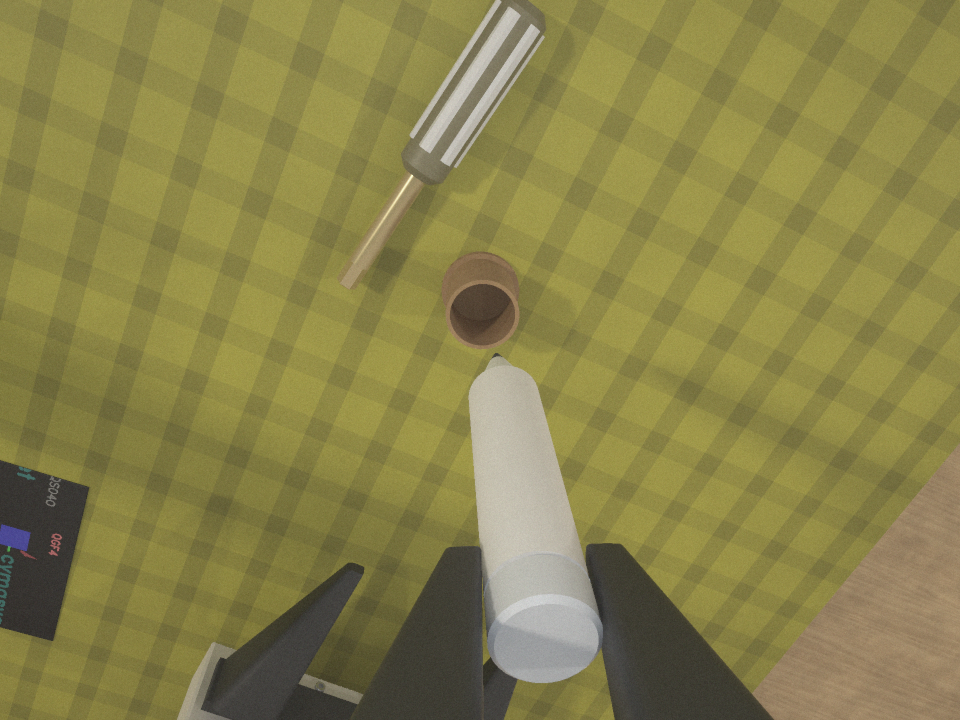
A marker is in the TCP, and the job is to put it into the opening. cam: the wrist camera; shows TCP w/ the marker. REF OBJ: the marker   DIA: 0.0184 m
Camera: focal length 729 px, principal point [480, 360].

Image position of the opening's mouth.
[482, 315]
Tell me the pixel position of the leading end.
[496, 355]
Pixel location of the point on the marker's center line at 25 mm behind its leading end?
[503, 393]
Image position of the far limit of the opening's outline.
[485, 345]
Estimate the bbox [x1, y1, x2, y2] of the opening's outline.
[449, 284, 515, 345]
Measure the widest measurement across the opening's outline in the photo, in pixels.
65
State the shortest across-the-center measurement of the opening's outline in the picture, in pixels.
61
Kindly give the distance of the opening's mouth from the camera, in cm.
25.8 cm
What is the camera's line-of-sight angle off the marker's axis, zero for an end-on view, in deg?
24
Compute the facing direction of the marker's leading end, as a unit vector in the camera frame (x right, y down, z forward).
[-0.05, -0.41, 0.91]
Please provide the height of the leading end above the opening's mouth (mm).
44.8
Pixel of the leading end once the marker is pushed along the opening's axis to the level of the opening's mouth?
[490, 305]
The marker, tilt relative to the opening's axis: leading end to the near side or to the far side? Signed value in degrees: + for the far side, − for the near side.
-1
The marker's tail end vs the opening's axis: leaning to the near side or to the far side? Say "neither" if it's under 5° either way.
neither
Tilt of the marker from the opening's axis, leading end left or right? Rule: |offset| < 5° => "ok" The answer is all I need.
ok
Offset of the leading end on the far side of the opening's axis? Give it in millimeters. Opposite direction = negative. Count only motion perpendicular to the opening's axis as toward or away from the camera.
-3.4
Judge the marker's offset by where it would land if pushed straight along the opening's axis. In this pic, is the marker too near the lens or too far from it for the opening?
Too near
